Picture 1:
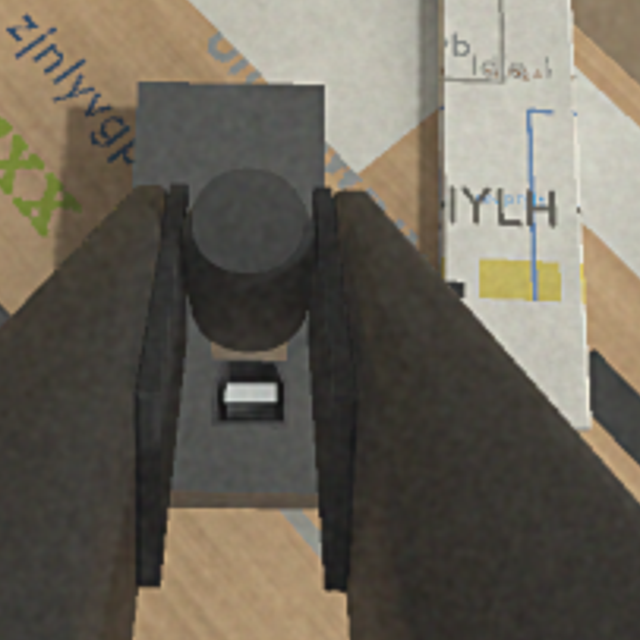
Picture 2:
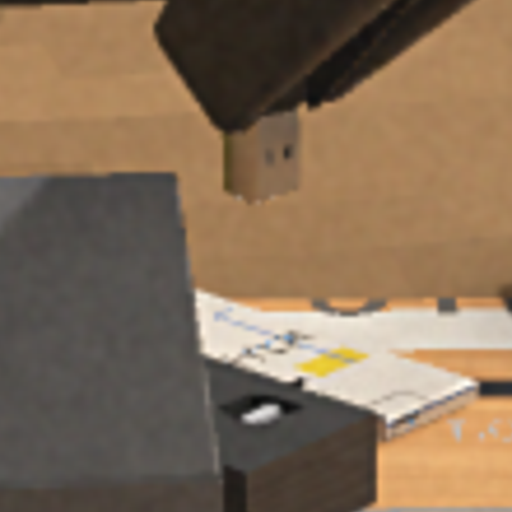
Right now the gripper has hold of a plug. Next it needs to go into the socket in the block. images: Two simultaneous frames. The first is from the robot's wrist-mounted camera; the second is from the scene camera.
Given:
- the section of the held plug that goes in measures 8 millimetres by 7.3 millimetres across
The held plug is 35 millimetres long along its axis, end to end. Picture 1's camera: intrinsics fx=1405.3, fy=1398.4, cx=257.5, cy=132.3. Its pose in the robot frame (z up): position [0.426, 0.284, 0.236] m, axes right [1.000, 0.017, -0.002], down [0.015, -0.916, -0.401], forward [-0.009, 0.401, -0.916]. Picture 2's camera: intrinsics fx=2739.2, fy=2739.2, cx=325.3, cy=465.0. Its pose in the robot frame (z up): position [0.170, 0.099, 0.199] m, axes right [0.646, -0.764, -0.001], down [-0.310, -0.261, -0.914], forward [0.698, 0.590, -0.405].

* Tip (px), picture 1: (250, 327)
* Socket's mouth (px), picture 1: (250, 391)
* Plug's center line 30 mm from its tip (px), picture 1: (248, 237)
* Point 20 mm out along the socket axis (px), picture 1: (249, 351)
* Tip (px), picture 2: (258, 192)
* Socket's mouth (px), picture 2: (259, 408)
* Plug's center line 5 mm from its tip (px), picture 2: (257, 155)
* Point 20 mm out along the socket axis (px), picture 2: (257, 269)
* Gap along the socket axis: 30.7 mm
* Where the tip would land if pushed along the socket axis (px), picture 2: (260, 408)
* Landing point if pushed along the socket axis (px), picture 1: (251, 392)
